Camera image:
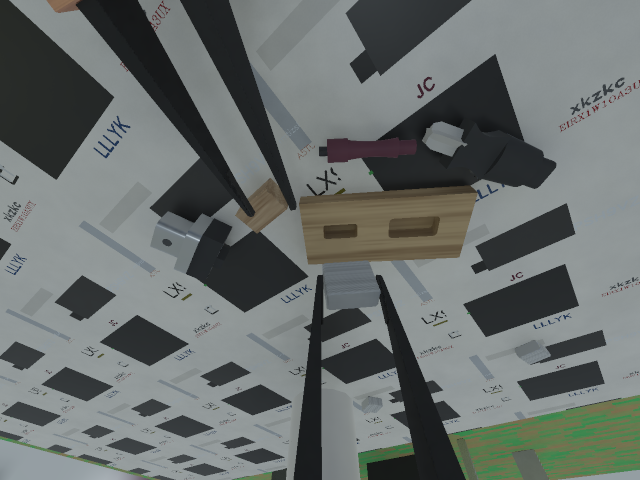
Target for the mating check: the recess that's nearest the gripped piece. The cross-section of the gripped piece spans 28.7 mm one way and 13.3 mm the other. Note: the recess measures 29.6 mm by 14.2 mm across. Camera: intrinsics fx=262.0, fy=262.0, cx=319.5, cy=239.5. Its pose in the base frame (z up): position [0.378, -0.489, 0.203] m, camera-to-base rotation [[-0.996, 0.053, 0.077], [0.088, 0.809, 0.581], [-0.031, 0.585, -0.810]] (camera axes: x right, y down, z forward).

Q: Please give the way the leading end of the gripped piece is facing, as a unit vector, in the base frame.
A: [0.13, -0.02, -0.99]

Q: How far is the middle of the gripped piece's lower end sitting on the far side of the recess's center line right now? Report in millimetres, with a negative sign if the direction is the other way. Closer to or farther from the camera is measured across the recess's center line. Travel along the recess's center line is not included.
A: -19.4

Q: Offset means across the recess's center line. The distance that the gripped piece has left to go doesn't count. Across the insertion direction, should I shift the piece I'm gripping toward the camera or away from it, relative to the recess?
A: I should shift it away from the camera.

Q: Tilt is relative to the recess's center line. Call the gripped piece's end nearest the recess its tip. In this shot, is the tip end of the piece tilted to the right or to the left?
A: It's tilted to the left.

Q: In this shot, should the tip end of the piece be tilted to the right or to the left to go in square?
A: It should be tilted to the right.

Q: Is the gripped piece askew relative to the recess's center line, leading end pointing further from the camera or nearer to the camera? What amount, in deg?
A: 1 degree nearer

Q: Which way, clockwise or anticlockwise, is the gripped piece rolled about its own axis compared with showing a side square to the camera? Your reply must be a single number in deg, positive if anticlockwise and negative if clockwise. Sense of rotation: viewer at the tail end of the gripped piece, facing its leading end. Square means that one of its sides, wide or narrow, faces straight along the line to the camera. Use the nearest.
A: -14

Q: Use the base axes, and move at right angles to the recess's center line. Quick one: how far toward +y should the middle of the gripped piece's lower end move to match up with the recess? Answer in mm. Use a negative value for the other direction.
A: 19.4

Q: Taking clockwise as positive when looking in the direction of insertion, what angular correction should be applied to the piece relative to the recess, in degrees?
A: -5°

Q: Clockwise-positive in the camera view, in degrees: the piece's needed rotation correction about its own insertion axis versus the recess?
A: -5°

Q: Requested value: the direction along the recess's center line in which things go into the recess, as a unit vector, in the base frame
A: [0.00, 0.00, -1.00]

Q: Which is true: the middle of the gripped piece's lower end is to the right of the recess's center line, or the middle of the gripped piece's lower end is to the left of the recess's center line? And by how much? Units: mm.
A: 1.8 mm right

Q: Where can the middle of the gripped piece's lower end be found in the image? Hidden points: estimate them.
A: [345, 269]

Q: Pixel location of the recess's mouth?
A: [340, 231]

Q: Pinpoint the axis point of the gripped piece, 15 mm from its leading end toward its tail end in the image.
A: [349, 287]

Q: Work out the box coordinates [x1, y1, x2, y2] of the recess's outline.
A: [322, 223, 357, 239]

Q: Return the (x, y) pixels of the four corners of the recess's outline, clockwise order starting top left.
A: [322, 225], [357, 223], [357, 237], [323, 239]

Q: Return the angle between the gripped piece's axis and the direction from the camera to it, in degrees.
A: 44

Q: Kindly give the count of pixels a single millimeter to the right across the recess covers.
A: 1.2

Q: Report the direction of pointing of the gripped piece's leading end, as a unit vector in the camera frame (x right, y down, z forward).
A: [-0.10, -0.59, 0.80]

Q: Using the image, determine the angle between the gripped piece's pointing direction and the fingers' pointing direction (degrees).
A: 6

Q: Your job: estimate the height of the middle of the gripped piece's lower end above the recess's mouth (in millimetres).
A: 69.9

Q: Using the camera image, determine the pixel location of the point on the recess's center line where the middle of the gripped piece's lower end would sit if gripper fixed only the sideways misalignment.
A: [343, 291]

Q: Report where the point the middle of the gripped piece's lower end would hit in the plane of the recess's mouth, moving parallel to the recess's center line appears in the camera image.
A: [341, 212]

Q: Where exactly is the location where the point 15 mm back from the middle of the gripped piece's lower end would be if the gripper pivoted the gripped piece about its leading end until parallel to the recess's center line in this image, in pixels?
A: [346, 287]
